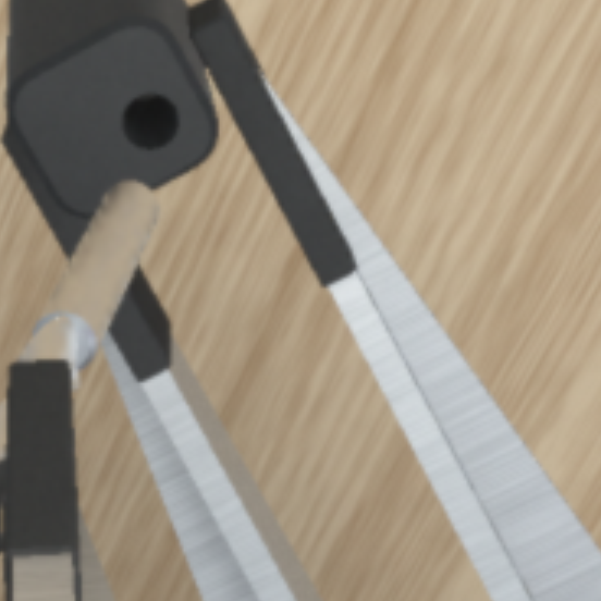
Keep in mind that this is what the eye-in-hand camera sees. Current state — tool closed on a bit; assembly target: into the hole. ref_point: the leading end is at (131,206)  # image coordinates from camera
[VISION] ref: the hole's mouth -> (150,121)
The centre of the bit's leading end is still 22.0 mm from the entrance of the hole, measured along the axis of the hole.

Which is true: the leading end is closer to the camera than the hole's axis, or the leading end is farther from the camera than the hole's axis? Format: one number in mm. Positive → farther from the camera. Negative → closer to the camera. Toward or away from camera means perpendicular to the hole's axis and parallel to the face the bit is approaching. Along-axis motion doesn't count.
1.9
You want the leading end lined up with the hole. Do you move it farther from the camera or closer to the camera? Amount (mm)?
Closer, 1.9 mm
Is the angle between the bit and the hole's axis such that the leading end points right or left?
Right
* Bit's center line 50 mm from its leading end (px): (27,416)
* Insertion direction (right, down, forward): [-0.02, -0.47, 0.88]
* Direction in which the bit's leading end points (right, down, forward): [0.20, -0.49, 0.85]
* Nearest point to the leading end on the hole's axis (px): (160,184)
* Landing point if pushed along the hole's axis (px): (123,142)
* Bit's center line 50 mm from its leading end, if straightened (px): (155,402)
